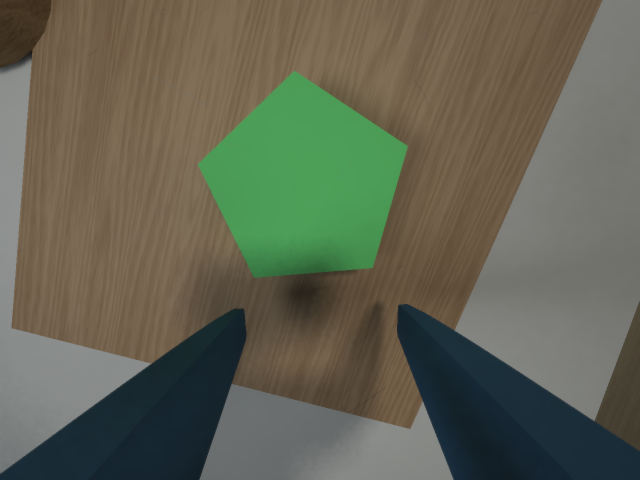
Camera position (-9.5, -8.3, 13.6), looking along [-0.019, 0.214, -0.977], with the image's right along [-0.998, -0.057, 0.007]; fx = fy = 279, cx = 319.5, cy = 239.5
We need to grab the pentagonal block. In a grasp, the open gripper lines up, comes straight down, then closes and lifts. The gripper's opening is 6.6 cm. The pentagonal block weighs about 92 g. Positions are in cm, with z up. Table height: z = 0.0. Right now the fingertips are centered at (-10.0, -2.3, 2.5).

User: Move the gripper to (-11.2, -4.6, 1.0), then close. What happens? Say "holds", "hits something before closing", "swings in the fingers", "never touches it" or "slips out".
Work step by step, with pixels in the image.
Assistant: Open fingertips: (279, 262) and (418, 258)
Their height above the table: 1.0 cm
Way in: a finger hits the pentagonal block at (274, 258).
Answer: hits something before closing

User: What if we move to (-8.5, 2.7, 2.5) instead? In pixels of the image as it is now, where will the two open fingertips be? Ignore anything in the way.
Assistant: (212, 417) and (352, 413)

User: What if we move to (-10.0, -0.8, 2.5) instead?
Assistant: (245, 351) and (393, 348)

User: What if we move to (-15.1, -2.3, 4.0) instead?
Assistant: (366, 347) and (536, 343)
